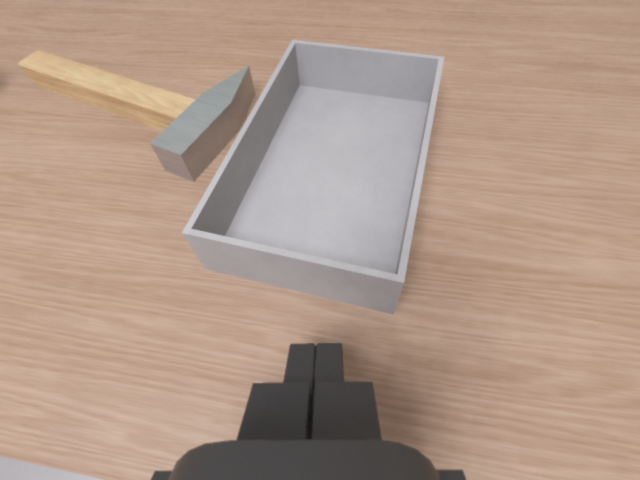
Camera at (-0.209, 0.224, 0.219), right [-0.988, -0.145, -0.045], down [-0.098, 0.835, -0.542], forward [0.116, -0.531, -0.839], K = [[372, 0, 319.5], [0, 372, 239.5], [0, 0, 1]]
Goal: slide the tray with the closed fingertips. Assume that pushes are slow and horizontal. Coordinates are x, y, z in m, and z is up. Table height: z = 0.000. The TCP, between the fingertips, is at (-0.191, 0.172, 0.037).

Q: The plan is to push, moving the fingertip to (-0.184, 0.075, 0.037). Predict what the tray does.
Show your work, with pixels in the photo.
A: The push goes from (316, 350) to (327, 196).
In the photo, it goes mostly up.
The center of mass is at (334, 161). Projected to the push's height, it's at (334, 138).
The push's line passes through the center of mass.
Pushing up, through the center of mass, slides it with almost no turn.
Answer: It slides along with almost no turn.
